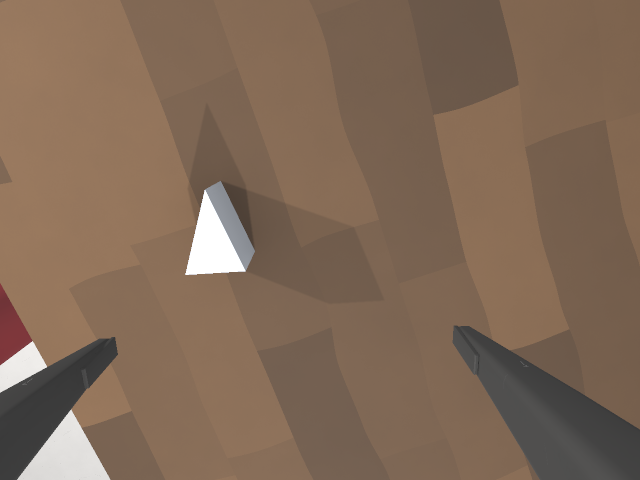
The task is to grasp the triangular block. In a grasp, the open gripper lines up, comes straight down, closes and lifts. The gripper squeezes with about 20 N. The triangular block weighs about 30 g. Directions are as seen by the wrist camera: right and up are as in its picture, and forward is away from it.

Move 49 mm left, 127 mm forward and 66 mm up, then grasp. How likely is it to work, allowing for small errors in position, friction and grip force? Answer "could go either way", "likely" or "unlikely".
could go either way

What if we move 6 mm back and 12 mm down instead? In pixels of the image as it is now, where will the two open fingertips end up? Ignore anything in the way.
(107, 393) and (458, 381)

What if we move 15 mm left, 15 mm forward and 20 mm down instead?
(93, 394) and (394, 383)
